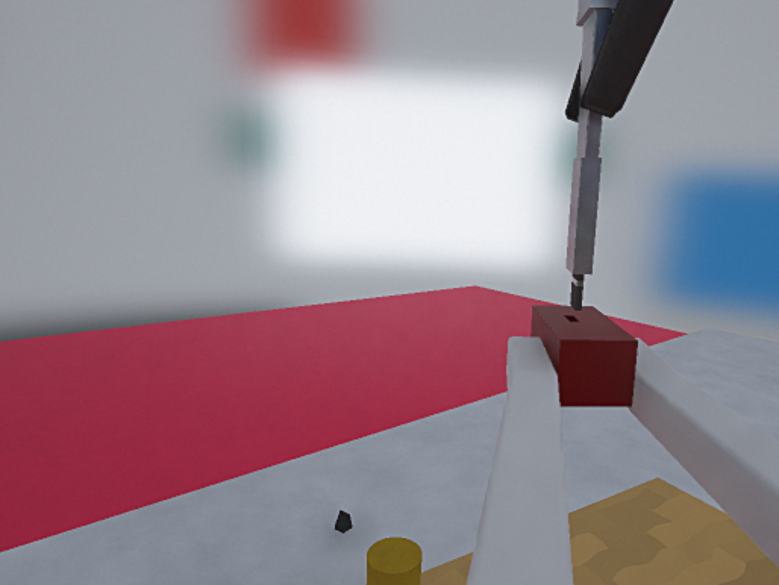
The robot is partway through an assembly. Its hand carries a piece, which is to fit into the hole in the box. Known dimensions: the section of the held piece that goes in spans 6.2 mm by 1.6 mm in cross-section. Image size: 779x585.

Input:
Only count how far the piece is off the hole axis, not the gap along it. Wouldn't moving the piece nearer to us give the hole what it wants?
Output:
No
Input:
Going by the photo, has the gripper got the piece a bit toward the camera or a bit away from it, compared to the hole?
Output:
A bit toward the camera, 5 mm.
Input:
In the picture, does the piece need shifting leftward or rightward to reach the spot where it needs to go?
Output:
It needs shifting leftward.
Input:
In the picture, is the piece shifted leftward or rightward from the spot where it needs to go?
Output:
It's shifted rightward.
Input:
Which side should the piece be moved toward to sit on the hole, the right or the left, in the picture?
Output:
left
